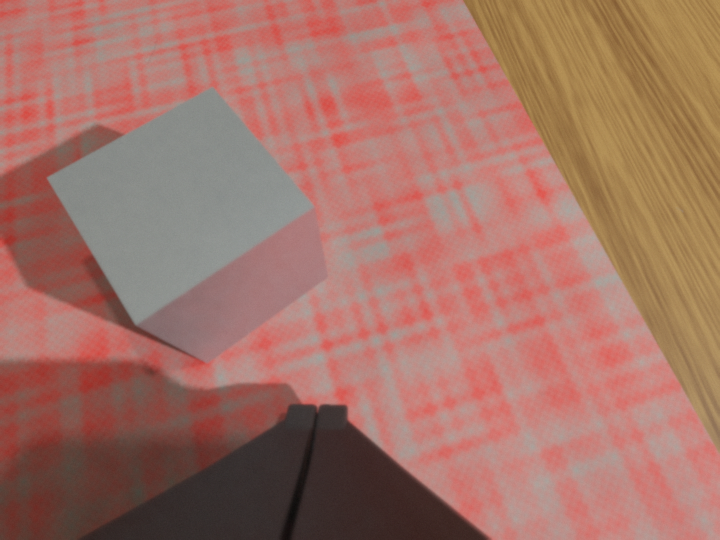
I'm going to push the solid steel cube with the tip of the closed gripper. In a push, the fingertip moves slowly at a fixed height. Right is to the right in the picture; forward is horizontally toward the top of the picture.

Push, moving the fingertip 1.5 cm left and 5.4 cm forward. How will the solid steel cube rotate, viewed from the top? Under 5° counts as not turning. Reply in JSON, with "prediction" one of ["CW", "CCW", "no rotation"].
{"prediction": "CCW"}
